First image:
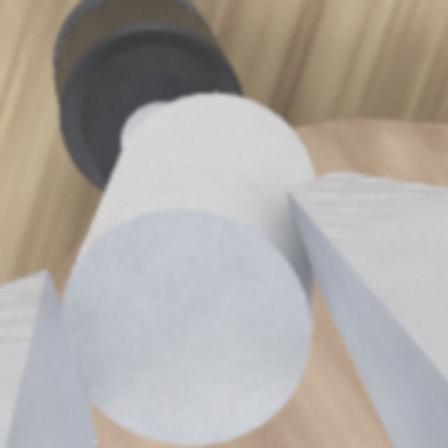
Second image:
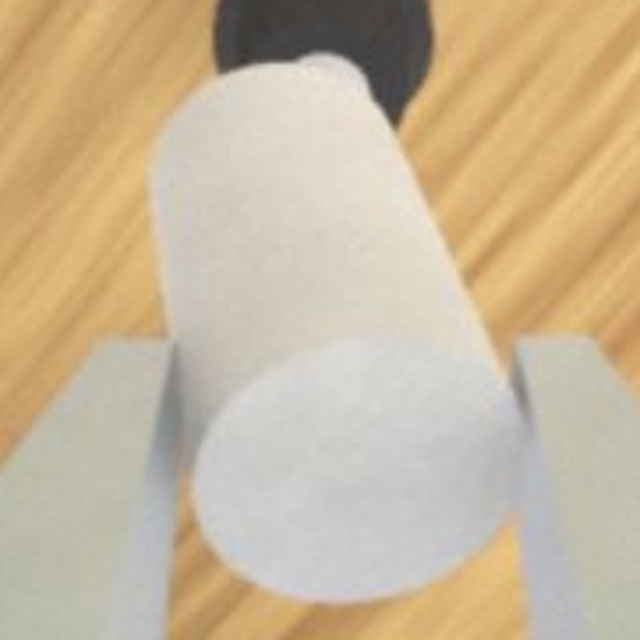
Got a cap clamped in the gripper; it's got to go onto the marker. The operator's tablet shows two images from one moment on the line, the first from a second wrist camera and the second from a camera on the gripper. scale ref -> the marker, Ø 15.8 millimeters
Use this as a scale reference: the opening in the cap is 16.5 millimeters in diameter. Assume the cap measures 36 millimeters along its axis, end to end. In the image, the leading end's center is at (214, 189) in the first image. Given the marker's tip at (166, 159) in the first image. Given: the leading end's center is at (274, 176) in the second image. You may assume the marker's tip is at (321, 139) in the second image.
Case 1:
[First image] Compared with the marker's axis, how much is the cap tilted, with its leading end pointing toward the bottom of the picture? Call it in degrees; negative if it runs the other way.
-2.3
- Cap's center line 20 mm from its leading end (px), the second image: (316, 320)

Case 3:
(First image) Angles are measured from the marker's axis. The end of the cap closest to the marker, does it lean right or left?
It leans right.

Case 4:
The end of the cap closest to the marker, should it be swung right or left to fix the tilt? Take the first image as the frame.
It should be swung left.
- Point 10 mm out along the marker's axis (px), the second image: (320, 196)
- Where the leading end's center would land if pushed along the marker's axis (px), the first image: (204, 164)
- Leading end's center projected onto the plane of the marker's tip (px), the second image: (279, 119)

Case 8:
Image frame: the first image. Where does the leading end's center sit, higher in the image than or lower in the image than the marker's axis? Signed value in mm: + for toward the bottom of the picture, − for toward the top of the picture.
+0.5
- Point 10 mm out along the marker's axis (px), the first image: (174, 183)
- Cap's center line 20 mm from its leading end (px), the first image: (199, 258)
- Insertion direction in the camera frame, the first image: [0.03, -0.18, 0.98]

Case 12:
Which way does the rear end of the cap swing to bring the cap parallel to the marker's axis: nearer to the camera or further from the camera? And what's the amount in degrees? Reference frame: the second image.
0.4° nearer

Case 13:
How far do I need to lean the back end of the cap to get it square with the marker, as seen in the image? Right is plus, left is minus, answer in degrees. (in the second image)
-9.5°

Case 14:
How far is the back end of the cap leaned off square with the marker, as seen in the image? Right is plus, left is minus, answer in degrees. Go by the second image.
9.5°
